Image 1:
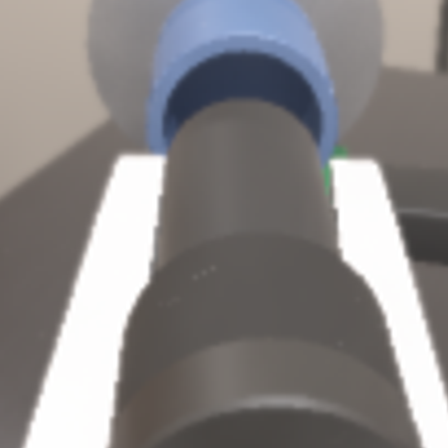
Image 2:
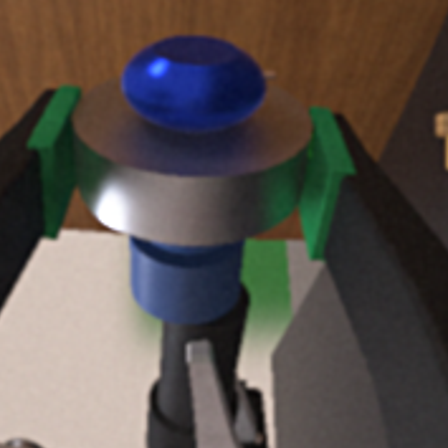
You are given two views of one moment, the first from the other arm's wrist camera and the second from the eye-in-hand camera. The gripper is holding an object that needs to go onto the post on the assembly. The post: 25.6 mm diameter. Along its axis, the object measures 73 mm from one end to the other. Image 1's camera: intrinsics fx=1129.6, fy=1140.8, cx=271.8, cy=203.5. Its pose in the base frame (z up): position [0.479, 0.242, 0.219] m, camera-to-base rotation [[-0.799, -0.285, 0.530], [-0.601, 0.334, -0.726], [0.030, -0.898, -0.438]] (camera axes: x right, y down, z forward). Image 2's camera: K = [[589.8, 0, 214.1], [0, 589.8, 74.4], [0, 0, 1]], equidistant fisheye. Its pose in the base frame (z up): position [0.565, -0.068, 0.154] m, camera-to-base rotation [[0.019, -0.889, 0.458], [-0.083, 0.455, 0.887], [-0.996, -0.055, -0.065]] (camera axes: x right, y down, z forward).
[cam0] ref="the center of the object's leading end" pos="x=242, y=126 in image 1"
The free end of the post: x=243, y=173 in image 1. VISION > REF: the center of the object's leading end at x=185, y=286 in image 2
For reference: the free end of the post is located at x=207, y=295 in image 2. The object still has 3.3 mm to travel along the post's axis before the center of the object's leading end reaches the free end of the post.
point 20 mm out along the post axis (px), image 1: x=239, y=129
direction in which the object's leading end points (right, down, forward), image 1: [0.05, 0.46, -0.89]
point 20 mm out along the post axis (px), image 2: x=214, y=244
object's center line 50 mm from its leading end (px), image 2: x=191, y=137
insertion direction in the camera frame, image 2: [-0.10, 0.92, 0.39]
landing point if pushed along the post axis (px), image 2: x=184, y=294
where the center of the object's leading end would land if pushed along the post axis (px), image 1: x=243, y=134

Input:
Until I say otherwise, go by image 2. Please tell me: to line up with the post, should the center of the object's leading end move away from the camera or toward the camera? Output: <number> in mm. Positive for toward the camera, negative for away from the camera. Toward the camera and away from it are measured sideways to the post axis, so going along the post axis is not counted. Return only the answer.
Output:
-0.5

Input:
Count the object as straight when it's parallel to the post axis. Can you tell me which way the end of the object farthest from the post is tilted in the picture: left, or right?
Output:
Left

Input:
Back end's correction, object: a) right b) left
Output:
a

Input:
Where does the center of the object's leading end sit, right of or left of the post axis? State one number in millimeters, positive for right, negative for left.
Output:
-6.8
